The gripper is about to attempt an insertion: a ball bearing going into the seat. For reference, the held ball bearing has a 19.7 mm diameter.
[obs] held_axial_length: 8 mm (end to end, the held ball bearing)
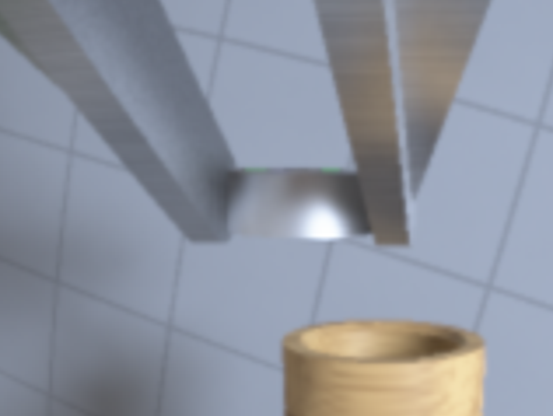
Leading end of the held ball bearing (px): (303, 230)
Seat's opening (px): (383, 338)
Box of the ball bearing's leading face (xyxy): [227, 223, 379, 238]
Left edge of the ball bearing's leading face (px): (228, 229)
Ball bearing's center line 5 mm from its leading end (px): (303, 191)
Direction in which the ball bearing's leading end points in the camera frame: [-0.02, 0.99, 0.16]
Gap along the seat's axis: 0.0149 m
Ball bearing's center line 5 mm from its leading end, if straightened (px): (303, 191)
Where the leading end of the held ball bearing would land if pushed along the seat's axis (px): (303, 342)
